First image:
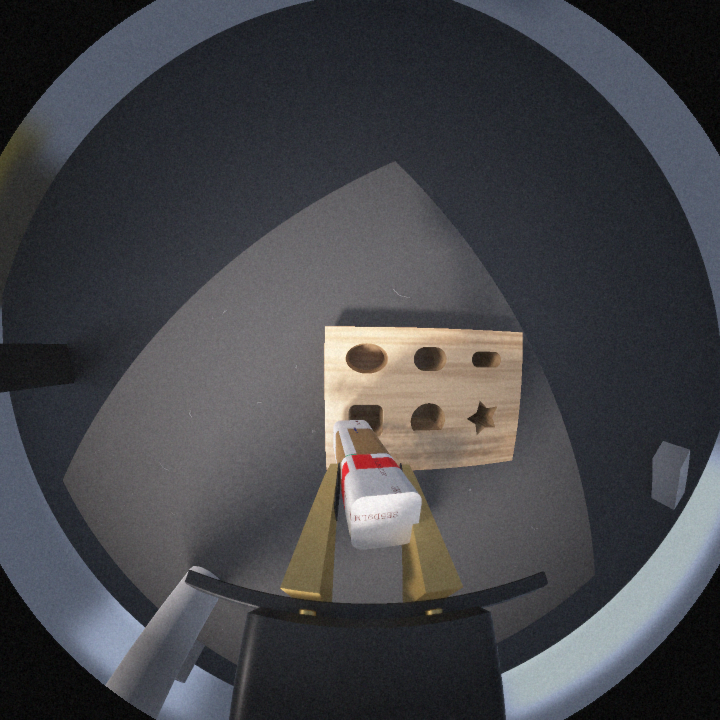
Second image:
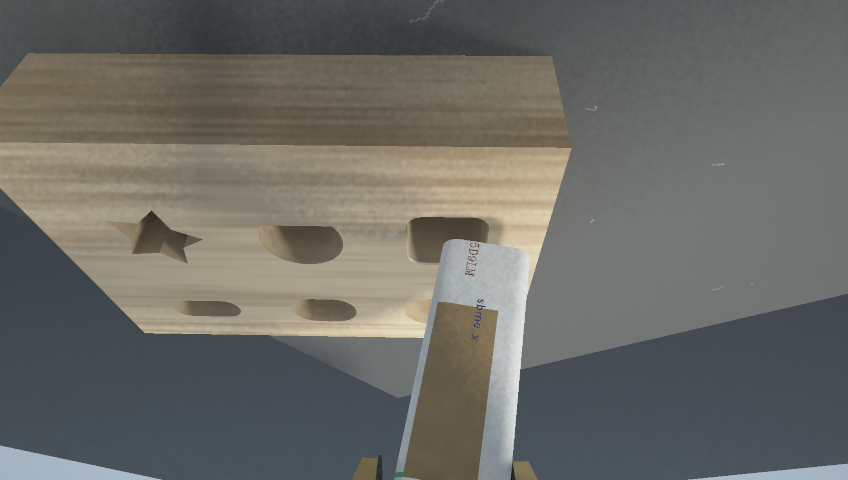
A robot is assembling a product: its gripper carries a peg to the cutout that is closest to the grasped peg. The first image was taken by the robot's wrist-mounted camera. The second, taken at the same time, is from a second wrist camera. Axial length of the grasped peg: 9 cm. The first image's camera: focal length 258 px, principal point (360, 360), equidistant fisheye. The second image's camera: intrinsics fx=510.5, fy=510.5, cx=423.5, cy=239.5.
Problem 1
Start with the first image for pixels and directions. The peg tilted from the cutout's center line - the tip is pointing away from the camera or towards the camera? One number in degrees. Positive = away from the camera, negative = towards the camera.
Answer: 1
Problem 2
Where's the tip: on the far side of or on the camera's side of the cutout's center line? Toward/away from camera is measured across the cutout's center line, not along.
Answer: Far side
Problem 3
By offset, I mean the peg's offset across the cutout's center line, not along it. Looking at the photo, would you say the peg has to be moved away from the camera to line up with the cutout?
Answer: No
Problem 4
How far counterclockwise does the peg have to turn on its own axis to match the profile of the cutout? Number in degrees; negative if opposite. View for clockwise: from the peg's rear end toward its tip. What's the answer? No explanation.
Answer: 1
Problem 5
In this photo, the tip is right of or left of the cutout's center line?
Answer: Left
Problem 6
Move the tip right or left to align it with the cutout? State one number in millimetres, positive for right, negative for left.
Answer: 9.2
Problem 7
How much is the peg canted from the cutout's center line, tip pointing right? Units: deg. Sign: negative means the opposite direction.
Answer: -10
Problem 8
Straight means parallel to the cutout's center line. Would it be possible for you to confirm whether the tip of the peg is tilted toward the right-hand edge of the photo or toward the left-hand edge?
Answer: It is tilted toward the left-hand edge.
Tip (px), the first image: (351, 436)
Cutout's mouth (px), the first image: (366, 421)
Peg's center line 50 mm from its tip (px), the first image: (364, 471)
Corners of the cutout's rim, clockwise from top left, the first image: (349, 404), (383, 405), (382, 437), (349, 436)
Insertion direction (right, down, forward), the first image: [0.01, -0.03, 1.00]
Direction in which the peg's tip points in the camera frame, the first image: [-0.16, -0.03, 0.99]
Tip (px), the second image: (483, 267)
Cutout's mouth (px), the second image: (446, 242)
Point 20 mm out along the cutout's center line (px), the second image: (446, 302)
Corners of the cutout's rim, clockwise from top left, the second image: (406, 217), (489, 218), (482, 264), (409, 263)
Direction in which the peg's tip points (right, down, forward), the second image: [0.19, -0.79, 0.58]
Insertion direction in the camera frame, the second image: [0.02, -0.80, 0.60]
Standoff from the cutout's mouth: 13.2 mm
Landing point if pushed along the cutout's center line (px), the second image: (481, 228)
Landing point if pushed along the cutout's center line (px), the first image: (352, 430)
